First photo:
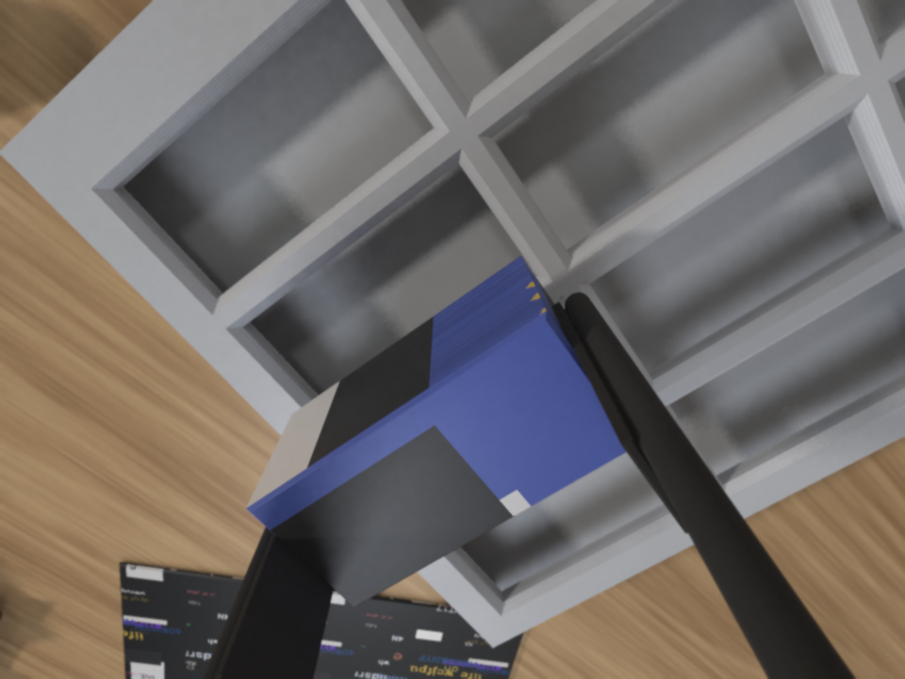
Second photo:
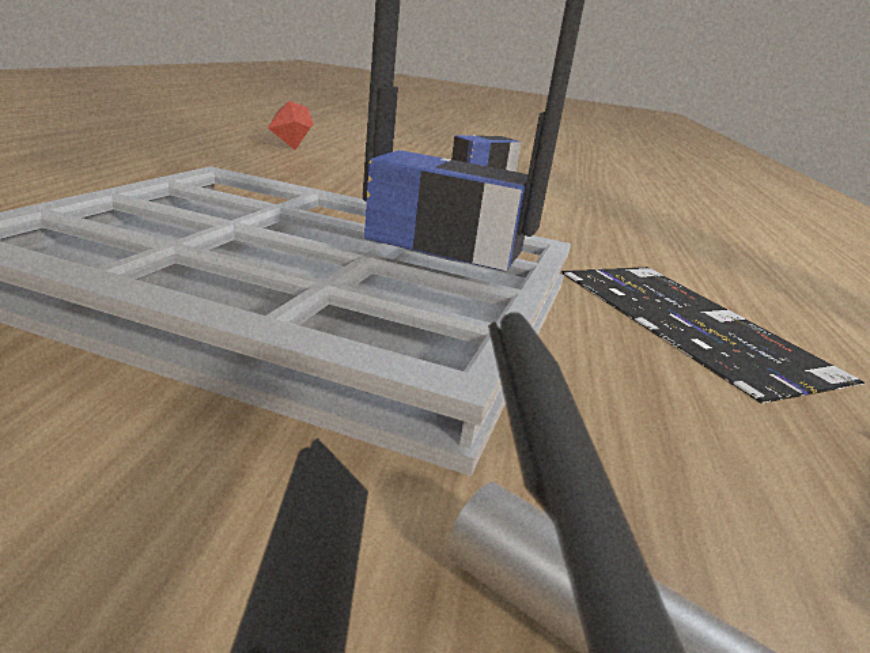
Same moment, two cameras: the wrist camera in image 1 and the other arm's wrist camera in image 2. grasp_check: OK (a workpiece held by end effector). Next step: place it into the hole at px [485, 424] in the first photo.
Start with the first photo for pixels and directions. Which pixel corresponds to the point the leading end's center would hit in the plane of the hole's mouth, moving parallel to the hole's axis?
(441, 363)
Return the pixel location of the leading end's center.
(440, 386)
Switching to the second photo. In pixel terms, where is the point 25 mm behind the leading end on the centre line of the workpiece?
(453, 178)
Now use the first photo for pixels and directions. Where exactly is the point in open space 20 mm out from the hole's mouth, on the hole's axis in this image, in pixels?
(491, 481)
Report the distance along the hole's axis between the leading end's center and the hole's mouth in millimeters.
10.4 mm
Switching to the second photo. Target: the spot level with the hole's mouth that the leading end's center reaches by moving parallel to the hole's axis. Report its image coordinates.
(440, 272)
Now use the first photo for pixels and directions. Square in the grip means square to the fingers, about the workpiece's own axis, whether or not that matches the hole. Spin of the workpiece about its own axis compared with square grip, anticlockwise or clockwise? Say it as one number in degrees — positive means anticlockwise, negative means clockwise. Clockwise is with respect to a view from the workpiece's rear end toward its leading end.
0
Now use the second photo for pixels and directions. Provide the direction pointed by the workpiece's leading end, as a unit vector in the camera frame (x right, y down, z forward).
[-0.12, 0.89, 0.43]
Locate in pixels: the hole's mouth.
(457, 260)
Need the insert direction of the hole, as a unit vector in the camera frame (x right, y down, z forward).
[-0.12, 0.89, 0.43]
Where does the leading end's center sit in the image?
(444, 246)
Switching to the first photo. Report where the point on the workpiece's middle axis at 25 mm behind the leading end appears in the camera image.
(438, 464)
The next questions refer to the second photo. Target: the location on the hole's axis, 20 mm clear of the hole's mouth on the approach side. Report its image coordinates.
(464, 211)
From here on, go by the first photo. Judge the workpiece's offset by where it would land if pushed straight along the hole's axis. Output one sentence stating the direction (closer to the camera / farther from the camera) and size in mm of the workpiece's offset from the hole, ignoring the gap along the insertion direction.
The workpiece is 15.4 mm closer to the camera.
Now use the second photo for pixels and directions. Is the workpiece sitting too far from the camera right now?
No
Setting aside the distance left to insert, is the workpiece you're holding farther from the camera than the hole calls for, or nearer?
Nearer
